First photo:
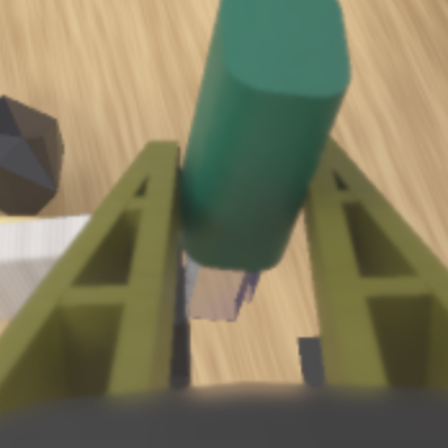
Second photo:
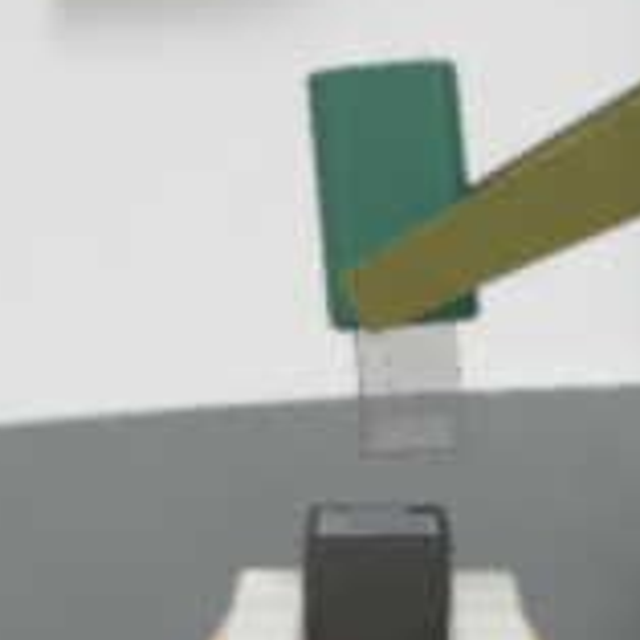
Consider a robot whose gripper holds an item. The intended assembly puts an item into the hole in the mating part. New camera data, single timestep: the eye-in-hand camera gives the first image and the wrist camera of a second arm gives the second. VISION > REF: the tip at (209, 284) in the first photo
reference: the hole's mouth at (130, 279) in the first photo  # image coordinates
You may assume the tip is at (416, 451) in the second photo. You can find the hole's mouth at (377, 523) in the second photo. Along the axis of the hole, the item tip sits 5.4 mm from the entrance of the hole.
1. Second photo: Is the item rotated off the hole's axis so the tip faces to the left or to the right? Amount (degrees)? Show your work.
Tip at (416, 451)
30 mm back along its center line: (393, 198)
If it were straight, that would be at (419, 194)
The difference has a component of 25.3 px to the left
At about 8.8 px/mm, that's 25.3 / 8.8 = 2.9 mm
Its tail end leans asin(2.9 / 30) = 6° that way, so its tip points to the right
Answer: right, 6 deg

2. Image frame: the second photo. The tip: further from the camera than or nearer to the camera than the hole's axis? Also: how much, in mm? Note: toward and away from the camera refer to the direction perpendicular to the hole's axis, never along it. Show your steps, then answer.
The second photo: tip at (416, 451), hole at (377, 523)
The first photo: tip at (209, 284), hole at (130, 279)
Let g be the gap along the axis, d the offset away from the second photo's camera, and s the offset to the right in the second photo
s ≈ 4.2 mm
In the second photo it looks 8.4 mm out along the axis: 0.96 g + 0.3 d = 8.4
In the first photo it looks 10.3 mm across the axis (right is positive): 0.98 d - 0.18 s = 10.3
Solving: g = 5.2 mm, d = 11.3 mm
Answer: further, 11.3 mm

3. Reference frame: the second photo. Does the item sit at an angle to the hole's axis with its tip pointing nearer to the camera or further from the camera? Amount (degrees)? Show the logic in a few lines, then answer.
If it were straight, the item would be seen about 76° from end-on
It's seen about 88° from end-on
Its tail end leans 88 - 76 = 12° further from the camera, so its tip points nearer to the camera
Answer: nearer, 12 deg
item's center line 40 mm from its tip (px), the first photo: (274, 67)
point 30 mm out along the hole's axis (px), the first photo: (105, 154)
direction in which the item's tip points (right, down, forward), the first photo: [-0.18, 0.61, 0.77]
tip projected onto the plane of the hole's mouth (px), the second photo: (415, 496)
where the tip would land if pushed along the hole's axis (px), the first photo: (210, 303)

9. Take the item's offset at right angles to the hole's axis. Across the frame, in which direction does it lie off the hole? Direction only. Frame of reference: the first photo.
right

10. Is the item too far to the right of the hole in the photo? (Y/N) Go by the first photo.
Y

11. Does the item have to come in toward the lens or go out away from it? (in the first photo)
out

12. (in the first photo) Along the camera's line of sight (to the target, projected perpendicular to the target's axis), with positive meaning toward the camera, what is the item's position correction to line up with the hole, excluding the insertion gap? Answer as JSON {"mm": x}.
{"mm": -5.4}
